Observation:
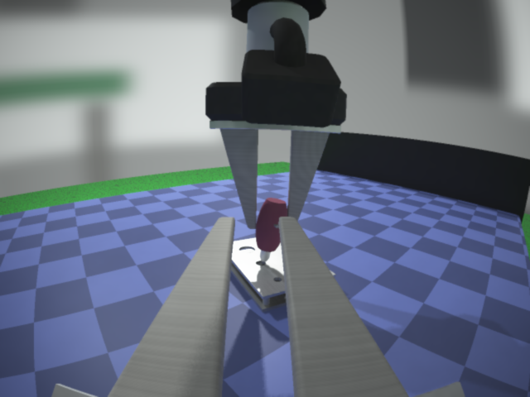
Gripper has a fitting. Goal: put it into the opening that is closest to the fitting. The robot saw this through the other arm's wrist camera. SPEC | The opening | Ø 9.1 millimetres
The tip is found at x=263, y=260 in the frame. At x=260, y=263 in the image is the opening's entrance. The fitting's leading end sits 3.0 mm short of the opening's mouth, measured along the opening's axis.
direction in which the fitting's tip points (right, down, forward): [-0.18, 0.96, 0.23]
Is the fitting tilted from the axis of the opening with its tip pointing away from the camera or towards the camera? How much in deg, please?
towards, 2°
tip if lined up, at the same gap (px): x=260, y=260
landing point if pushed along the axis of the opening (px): x=263, y=263
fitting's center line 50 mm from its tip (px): x=275, y=202
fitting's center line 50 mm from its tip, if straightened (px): x=265, y=202
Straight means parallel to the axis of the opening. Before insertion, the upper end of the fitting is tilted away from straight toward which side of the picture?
Right
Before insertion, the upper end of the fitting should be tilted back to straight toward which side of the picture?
Left
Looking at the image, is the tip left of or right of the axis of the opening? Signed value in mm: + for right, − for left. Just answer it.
2.5
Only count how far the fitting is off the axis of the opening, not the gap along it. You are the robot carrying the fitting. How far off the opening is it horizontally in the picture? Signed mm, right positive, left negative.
+2.5 mm
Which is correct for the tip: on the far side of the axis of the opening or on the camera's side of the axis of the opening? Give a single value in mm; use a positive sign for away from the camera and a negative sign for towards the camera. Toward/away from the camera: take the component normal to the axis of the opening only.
-0.4
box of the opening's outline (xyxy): [255, 260, 266, 265]
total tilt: 9°
